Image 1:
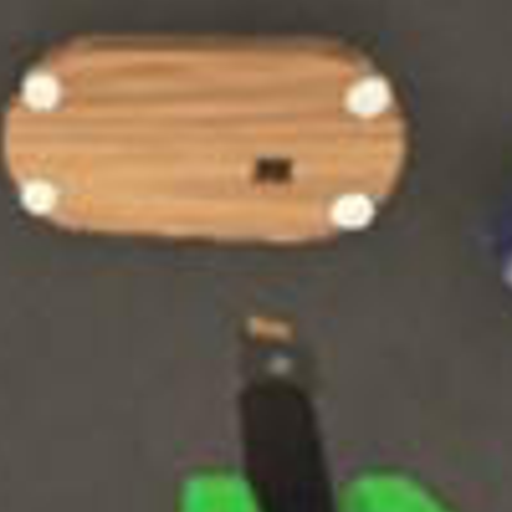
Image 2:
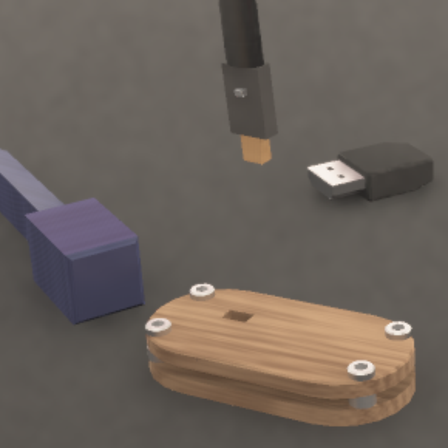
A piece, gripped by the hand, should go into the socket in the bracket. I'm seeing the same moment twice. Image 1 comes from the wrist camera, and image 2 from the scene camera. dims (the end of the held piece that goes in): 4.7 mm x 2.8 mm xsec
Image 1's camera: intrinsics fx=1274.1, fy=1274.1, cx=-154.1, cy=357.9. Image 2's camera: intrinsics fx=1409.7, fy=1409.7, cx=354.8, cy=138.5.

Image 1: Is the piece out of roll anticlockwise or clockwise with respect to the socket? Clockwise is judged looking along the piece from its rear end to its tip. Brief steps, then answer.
Across its tip, its midline runs from x=247, y=327 to x=285, y=335
Matched to the socket, that would run from x=246, y=330 to x=286, y=332
So it's rolled about 10° clockwise
Answer: Clockwise

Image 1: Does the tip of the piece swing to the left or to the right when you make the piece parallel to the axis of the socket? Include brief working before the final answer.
Tip at x=266, y=331
30 mm back along its center line: x=282, y=446
If it were straight, that would be at x=271, y=457
The difference has a component of 11.4 px to the right
At about 10.24 px/mm, that's 11.4 / 10.24 = 1.1 mm
Its rear end leans asin(1.1 / 30) = 2° that way, so its tip points to the left
Answer: Right

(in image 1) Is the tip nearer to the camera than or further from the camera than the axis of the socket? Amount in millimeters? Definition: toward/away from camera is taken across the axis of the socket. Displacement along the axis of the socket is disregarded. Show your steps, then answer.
Image 1: tip at x=266, y=331, socket at x=272, y=171
Image 2: tip at x=257, y=159, socket at x=237, y=315
Let g be the gap along the axis, d the offset away from image 1's camera, and s the offset to the right in image 1
s ≈ -1.9 mm
In image 1 it looks 19.4 mm out along the axis: 0.33 g + 0.94 d + 0.01 s = 19.4
In image 2 it looks 29.3 mm out along the axis: 0.89 g + 0.42 d + 0.19 s = 29.3
Solving: g = 28.3 mm, d = 10.7 mm
Answer: 10.7 mm further

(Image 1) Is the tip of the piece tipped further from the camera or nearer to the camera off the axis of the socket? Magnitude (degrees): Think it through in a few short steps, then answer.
Tip at x=266, y=331
30 mm back along its center line: x=282, y=446
If it were straight, that would be at x=271, y=457
The difference has a component of 10.9 px nearer to the camera
At about 8.36 px/mm, that's 10.9 / 8.36 = 1.3 mm
Its rear end leans asin(1.3 / 30) = 2° that way, so its tip points further from the camera
Answer: 2° further
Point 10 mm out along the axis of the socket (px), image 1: x=274, y=196
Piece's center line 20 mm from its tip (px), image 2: x=245, y=61
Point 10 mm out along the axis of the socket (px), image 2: x=233, y=268
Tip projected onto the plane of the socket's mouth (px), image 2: x=267, y=291
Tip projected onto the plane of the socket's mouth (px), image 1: x=262, y=244

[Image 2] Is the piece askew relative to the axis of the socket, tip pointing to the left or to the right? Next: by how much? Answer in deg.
3° right
